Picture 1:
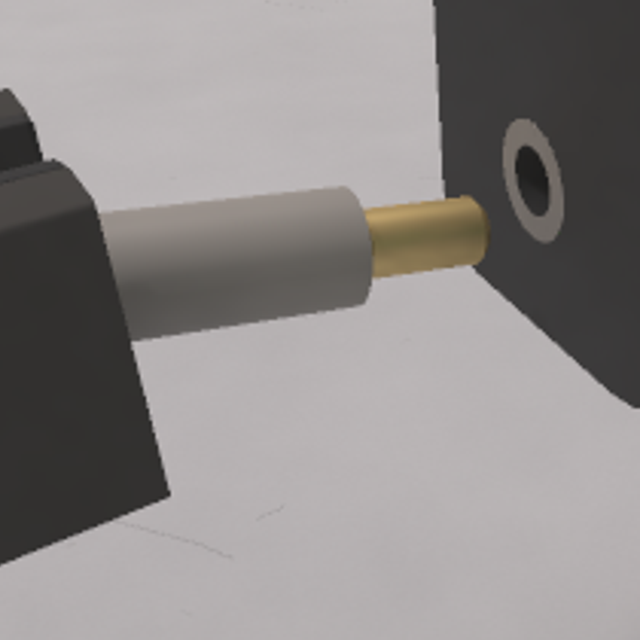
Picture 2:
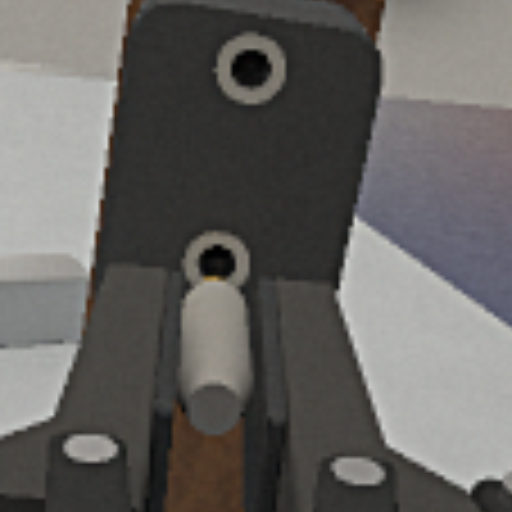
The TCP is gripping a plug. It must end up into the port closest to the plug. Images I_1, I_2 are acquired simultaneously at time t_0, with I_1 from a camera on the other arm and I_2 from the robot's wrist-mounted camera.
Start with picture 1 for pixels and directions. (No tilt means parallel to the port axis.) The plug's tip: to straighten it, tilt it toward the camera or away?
Toward, by 2.2°.
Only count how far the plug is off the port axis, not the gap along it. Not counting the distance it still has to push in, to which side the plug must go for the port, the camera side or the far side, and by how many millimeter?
To the camera side, 1.4 mm.
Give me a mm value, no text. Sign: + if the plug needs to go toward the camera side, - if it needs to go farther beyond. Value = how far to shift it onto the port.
1.4
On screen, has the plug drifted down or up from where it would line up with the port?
Down
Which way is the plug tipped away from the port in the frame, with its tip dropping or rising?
dropping
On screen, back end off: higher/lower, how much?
Higher, 5.9°
